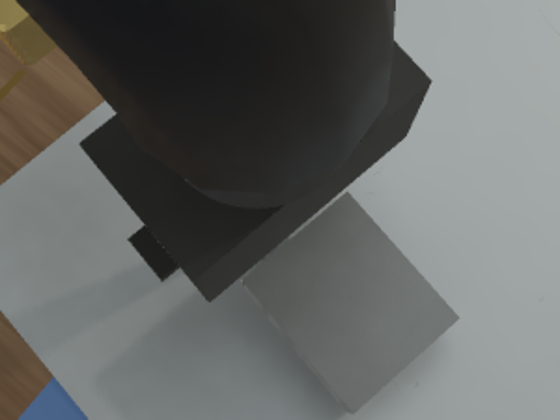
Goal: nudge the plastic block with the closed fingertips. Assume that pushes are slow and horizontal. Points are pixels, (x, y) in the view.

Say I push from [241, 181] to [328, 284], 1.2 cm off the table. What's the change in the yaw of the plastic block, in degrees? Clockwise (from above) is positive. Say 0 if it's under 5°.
0
